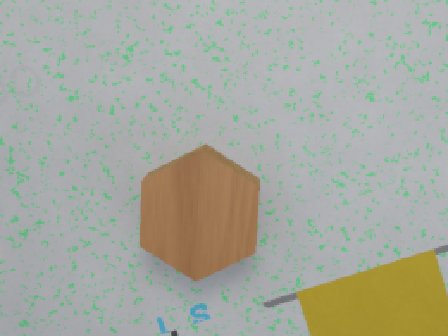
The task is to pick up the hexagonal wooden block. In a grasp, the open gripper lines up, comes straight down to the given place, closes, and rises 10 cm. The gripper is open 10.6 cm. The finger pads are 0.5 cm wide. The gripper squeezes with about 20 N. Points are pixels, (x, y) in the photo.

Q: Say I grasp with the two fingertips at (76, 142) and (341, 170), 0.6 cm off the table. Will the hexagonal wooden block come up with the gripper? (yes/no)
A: no
